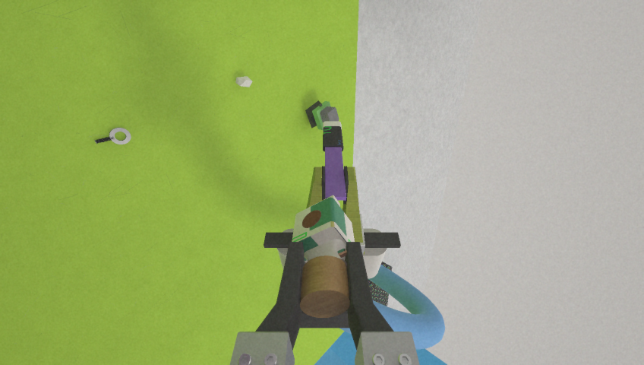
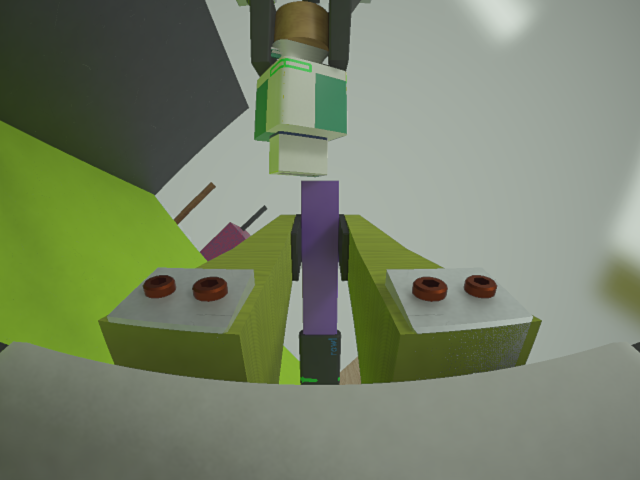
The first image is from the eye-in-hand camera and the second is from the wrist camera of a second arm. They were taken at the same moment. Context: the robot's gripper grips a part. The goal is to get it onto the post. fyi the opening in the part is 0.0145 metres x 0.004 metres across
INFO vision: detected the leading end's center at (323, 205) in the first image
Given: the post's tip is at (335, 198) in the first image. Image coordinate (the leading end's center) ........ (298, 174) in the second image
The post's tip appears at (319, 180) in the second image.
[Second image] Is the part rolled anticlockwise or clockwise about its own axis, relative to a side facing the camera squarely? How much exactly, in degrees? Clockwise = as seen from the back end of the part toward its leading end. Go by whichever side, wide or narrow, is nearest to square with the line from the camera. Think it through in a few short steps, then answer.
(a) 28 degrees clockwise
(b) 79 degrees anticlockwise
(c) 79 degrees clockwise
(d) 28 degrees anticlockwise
Across its leading end, its midline runs from (273, 172) to (321, 176)
Square to the camera, that would run from (270, 174) to (325, 174)
So it's rolled about 28° anticlockwise
So: d

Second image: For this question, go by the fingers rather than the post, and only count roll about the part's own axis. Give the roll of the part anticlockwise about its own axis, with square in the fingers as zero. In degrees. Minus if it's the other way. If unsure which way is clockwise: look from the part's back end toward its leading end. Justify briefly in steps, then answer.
Across its leading end, its midline runs from (273, 172) to (321, 176)
Square in the fingers, that would run from (271, 174) to (326, 174)
So it's rolled about 32° anticlockwise
So: +32

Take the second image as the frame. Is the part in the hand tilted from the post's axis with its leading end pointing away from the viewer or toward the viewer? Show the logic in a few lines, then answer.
If it were straight, the part would be seen about 91° from end-on
It's seen about 97° from end-on
Its back end leans 97 - 91 = 6° away from the viewer, so its leading end points toward the viewer
So: toward

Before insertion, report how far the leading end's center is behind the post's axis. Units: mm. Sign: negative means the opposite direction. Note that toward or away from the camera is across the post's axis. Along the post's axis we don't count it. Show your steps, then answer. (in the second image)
The second image: leading end at (298, 174), post at (319, 180)
The first image: leading end at (323, 205), post at (335, 198)
Let g be the gap along the axis, d the offset away from the second image's camera, and s the offset to the right in the second image
s ≈ -7.6 mm
In the second image it looks 2.0 mm out along the axis: 1.0 g = 2.0
In the first image it looks 4.1 mm out along the axis: 0.68 g - 0.73 d + 0.02 s = 4.1
Solving: g = 2.0 mm, d = -4.0 mm
So: -4.0

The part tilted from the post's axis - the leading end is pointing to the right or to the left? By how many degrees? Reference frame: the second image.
left, 1 degree

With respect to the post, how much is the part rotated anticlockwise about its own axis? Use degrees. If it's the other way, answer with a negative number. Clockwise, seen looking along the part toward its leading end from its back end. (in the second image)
+32
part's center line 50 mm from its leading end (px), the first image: (324, 273)
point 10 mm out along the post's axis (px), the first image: (336, 210)
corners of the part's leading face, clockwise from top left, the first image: (307, 207), (333, 194), (340, 203), (315, 216)
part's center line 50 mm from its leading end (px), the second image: (301, 46)
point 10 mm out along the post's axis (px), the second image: (319, 152)
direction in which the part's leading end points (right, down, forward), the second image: [-0.01, 1.00, 0.08]
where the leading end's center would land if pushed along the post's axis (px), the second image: (298, 180)
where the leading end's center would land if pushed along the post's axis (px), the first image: (323, 203)

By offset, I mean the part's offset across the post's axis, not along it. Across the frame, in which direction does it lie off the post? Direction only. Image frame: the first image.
left
